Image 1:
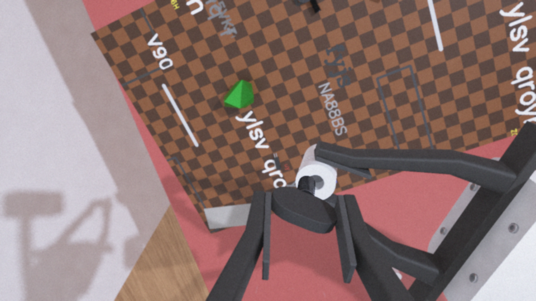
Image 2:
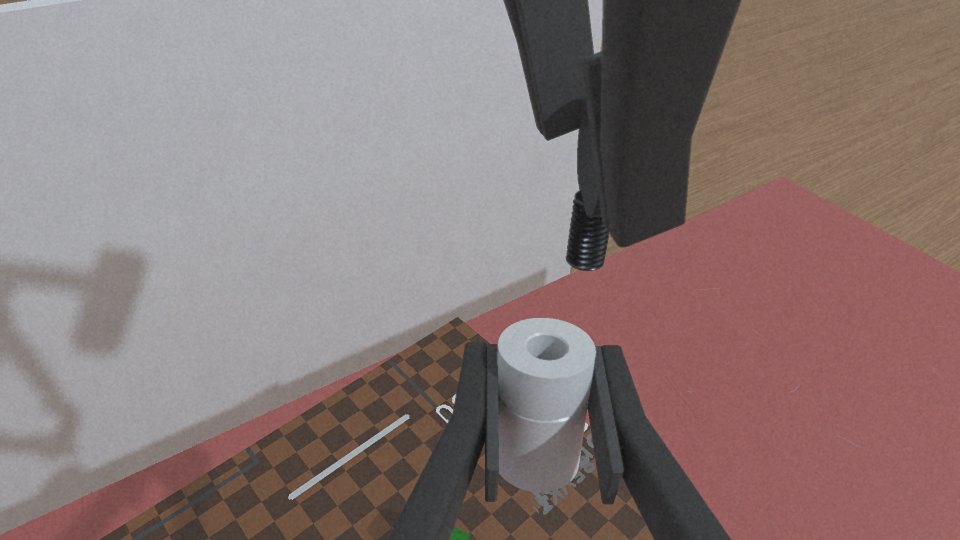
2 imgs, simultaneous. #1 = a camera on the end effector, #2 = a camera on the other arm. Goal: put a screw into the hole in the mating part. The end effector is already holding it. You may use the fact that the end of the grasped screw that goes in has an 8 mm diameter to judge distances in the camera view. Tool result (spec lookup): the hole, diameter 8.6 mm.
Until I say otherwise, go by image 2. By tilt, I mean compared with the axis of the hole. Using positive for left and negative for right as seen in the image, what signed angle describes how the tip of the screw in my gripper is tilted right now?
2°

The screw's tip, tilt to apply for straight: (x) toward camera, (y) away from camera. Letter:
x

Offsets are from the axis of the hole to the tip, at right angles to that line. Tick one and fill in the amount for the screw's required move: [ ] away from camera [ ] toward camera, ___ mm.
Toward camera, 6 mm

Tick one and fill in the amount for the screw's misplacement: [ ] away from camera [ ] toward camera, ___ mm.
Away from camera, 6 mm

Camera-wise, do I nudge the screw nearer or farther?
nearer

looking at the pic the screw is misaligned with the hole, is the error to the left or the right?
to the right

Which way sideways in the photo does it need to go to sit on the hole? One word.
left

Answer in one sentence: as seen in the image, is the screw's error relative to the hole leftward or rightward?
Its error is rightward.
